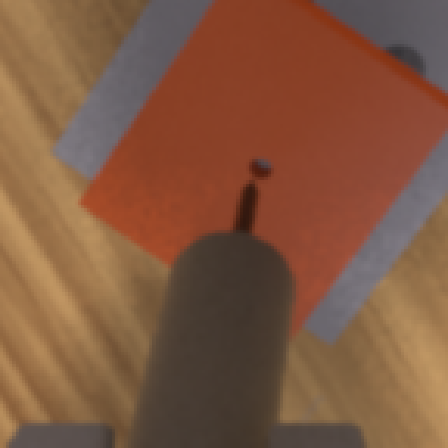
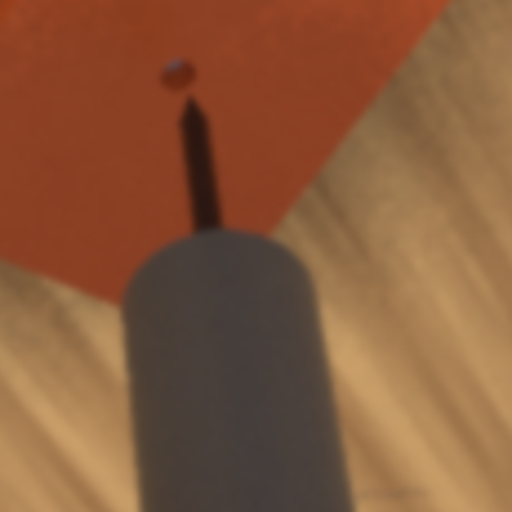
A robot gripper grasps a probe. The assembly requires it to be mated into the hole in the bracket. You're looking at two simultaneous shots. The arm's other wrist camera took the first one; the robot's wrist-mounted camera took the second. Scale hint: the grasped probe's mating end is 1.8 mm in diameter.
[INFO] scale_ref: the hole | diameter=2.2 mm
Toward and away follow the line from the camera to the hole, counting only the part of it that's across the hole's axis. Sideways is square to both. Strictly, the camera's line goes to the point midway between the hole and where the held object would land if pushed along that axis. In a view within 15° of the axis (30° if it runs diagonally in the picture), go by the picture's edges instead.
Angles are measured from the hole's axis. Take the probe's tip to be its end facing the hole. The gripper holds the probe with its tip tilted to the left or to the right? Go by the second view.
The tip is tilted to the right.
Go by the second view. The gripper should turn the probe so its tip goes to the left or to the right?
So the tip goes to the left.
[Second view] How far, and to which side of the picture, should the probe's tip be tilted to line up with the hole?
10° to the left
